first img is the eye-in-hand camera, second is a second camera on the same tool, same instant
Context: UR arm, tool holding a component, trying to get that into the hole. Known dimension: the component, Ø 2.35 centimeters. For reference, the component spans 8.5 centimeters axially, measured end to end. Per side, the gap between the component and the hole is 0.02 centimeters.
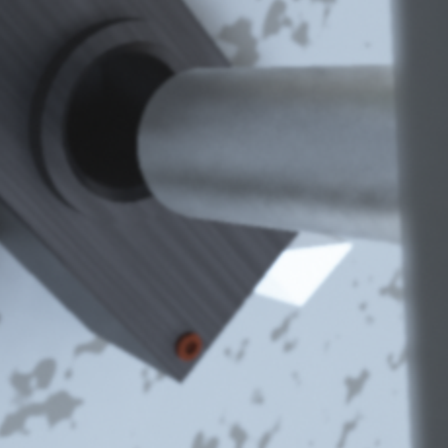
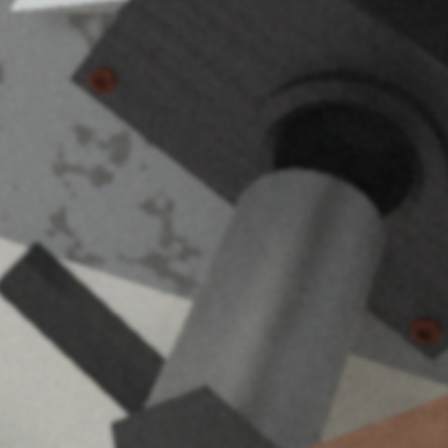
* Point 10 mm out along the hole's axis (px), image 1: (168, 132)
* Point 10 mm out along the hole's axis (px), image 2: (323, 199)
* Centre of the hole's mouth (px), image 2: (338, 171)
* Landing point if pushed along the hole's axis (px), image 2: (338, 172)
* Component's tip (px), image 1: (202, 142)

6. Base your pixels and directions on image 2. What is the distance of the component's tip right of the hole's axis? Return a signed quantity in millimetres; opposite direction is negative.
0.0
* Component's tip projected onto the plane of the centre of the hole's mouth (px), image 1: (135, 121)

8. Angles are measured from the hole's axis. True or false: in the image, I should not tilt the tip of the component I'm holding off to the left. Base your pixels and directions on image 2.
True
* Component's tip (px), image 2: (307, 227)
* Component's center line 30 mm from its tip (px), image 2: (259, 352)
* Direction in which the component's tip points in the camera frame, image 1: [-0.67, 0.02, 0.75]
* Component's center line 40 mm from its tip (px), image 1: (374, 152)

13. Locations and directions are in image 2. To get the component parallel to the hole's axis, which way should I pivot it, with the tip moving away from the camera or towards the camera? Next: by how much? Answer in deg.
Away, 7.1°

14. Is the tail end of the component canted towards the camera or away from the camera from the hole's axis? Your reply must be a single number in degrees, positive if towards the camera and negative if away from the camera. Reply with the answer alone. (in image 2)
-7.1
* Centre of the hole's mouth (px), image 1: (135, 122)

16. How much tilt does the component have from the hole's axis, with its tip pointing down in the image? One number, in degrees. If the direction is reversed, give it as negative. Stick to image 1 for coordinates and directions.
7.9
